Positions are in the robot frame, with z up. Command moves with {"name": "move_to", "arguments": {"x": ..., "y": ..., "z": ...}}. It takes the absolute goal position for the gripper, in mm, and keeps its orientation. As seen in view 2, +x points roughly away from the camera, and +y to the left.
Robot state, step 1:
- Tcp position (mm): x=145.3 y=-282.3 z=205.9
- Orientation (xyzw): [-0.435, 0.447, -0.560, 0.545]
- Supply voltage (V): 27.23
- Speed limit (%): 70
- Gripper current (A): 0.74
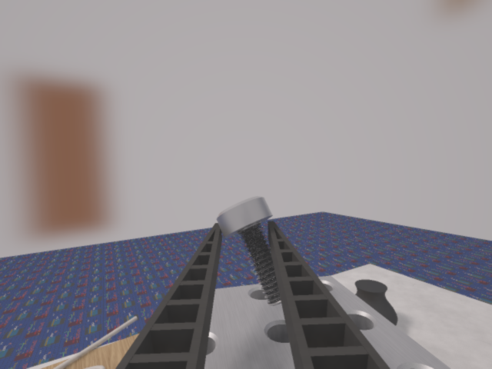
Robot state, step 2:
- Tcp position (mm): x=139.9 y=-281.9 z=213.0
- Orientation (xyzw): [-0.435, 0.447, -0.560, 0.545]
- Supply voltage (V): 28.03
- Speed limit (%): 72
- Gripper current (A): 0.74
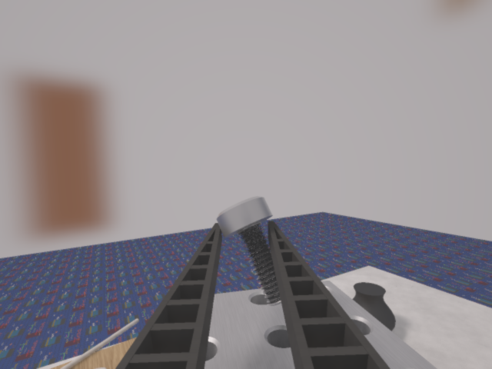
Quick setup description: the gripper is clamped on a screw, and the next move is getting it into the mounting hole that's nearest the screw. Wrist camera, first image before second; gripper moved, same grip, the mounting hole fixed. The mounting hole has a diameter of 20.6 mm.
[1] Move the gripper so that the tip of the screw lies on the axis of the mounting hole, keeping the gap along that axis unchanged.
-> {"name": "move_to", "arguments": {"x": 140.9, "y": -281.9, "z": 213.0}}
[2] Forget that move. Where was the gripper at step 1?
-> x=145.3 y=-282.3 z=205.9
